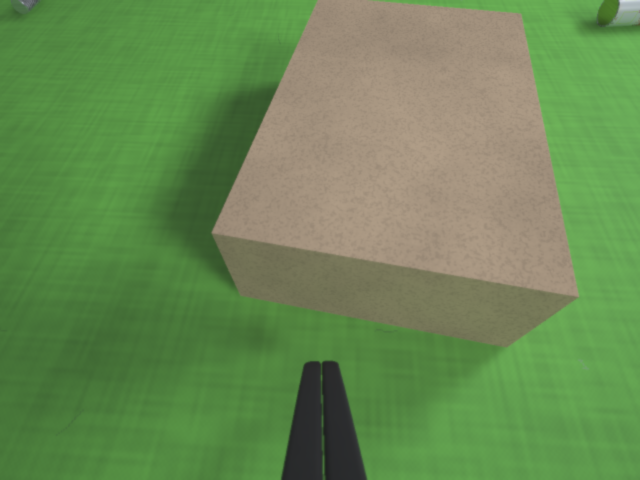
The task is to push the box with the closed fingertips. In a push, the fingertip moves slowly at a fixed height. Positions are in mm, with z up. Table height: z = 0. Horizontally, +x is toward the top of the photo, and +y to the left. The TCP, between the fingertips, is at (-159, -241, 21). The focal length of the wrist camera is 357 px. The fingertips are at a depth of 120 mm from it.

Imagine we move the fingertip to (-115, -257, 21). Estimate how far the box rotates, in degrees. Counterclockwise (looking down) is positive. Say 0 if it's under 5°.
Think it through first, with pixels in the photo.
The push goes from (321, 367) to (360, 254).
In the photo, it goes mostly up.
The center of mass is at (395, 139). Projected to the push's height, it's at (394, 144).
The push's line passes through the center of mass.
Pushing up, through the center of mass, slides it with almost no turn.
Answer: 0
